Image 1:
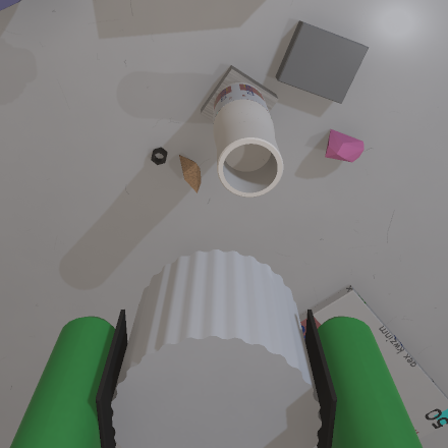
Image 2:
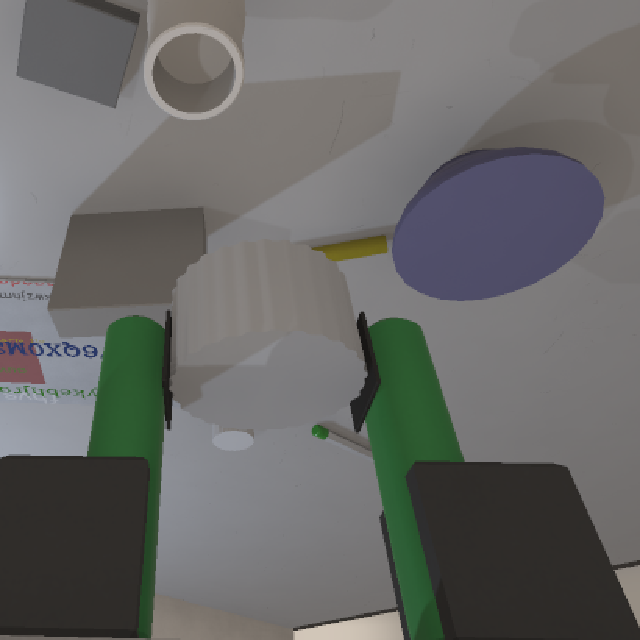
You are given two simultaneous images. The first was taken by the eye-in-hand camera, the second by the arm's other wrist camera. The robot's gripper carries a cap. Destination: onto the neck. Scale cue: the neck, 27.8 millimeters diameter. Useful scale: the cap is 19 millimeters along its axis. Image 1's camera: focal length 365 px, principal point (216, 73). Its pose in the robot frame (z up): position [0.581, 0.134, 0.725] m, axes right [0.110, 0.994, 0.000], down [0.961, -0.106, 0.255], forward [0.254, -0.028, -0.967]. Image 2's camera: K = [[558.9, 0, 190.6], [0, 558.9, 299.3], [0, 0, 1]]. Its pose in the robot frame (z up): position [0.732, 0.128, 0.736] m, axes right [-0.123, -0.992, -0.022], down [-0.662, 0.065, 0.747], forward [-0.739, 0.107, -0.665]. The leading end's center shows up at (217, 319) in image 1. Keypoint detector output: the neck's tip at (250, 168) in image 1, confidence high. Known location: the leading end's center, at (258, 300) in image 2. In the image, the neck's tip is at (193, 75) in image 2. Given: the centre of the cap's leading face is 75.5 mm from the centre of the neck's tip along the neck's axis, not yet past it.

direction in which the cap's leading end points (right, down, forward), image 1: [0.02, -0.21, 0.98]
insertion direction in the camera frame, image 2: [0.02, -0.75, 0.67]
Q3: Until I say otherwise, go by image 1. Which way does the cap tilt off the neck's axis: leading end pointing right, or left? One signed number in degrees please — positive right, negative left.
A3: 1
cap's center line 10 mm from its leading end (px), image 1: (216, 366)
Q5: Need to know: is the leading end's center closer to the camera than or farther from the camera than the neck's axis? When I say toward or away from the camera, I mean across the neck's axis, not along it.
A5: closer
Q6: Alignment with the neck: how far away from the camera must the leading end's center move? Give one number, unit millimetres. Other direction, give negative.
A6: 9
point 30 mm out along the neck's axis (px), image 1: (258, 214)
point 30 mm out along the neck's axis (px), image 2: (191, 136)
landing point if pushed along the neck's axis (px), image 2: (243, 101)
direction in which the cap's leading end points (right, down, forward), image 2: [0.00, -0.78, 0.63]
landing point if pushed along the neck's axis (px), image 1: (216, 152)
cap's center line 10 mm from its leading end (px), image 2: (262, 343)
